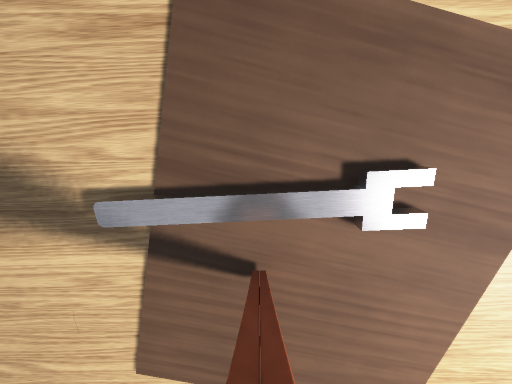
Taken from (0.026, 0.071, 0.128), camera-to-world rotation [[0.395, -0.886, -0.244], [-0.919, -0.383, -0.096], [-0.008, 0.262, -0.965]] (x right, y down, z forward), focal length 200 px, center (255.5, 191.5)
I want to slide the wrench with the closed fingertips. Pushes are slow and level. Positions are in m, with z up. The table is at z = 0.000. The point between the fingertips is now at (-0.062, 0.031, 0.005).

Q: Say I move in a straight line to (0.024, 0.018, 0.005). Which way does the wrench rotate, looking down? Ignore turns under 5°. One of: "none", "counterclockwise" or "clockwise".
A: counterclockwise

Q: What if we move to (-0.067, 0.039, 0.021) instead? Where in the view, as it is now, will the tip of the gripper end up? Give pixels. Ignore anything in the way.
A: (245, 294)
